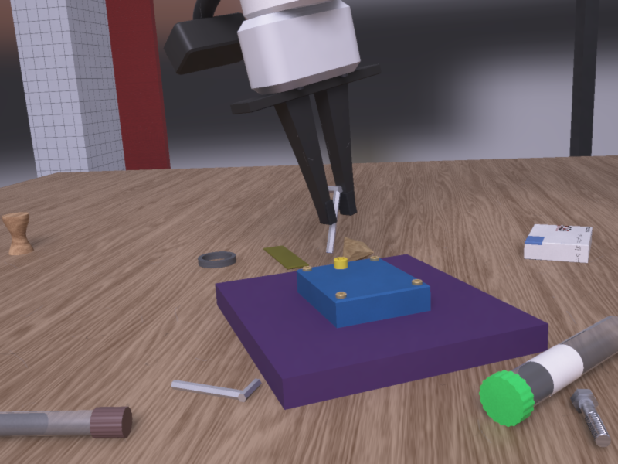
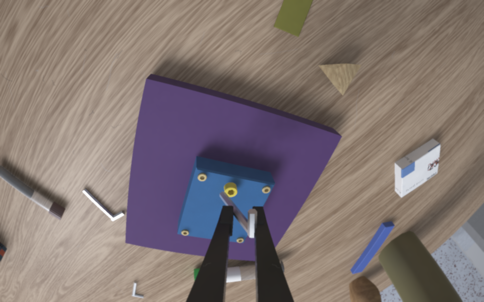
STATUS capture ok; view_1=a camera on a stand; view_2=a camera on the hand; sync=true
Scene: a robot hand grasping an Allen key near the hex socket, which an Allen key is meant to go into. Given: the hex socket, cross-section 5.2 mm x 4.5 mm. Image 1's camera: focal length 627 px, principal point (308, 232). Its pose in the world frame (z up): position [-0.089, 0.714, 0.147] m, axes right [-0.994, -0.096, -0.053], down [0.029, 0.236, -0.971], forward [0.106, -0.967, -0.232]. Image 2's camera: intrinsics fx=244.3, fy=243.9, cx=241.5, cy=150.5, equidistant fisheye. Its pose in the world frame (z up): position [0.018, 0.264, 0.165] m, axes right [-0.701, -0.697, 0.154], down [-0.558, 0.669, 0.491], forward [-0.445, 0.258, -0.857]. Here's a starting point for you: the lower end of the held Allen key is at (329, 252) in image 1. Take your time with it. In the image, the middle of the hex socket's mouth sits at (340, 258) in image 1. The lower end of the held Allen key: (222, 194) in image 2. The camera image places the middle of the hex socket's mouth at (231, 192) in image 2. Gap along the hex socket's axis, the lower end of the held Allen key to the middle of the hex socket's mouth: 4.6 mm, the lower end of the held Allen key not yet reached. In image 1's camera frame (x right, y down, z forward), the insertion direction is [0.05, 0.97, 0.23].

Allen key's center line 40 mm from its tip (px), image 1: (337, 190)
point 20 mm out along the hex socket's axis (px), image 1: (339, 228)
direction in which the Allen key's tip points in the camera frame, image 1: [-0.13, 0.99, -0.04]
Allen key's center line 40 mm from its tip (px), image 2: (251, 231)
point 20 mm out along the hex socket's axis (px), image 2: (235, 212)
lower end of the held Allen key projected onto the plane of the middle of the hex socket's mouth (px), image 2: (221, 189)
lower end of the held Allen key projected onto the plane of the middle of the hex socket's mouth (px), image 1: (329, 259)
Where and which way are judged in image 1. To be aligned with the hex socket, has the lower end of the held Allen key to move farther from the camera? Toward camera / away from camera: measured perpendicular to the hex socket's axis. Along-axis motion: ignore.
yes
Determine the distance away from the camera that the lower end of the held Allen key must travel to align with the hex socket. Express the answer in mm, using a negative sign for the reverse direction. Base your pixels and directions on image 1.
1.8
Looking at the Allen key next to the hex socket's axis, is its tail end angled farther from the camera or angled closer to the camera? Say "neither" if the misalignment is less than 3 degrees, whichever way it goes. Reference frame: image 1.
farther
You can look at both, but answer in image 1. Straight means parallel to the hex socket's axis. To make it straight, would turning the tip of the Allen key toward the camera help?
No
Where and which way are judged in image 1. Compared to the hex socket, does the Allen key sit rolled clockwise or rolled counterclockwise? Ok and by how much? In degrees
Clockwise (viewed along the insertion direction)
Unclear from this view: probably between 3.0 degrees clockwise and 35.0 degrees counterclockwise. A closer look or another angle would help.
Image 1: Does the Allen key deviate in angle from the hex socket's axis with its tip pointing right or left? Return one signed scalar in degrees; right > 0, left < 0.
-9.9
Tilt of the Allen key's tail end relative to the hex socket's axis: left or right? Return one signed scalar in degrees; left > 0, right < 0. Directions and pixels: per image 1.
-9.9
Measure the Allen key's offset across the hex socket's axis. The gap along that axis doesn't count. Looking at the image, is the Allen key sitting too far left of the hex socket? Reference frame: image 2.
Yes
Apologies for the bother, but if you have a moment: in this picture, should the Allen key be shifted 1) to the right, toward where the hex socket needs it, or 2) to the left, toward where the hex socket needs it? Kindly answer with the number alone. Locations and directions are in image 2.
1
